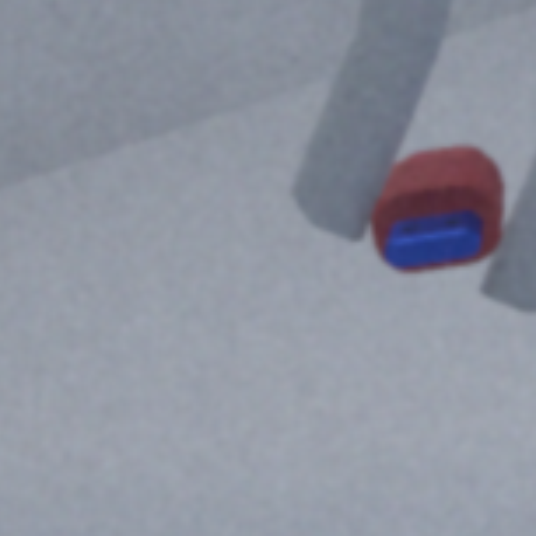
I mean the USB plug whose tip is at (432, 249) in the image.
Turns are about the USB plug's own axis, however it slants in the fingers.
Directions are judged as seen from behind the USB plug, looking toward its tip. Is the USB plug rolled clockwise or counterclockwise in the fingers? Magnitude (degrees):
Clockwise, 31°
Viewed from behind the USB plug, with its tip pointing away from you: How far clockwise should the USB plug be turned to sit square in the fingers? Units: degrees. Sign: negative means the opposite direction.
-31
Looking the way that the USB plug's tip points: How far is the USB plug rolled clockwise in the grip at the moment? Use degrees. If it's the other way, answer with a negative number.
31
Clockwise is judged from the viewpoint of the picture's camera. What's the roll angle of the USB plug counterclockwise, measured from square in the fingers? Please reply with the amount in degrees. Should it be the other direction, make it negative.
31
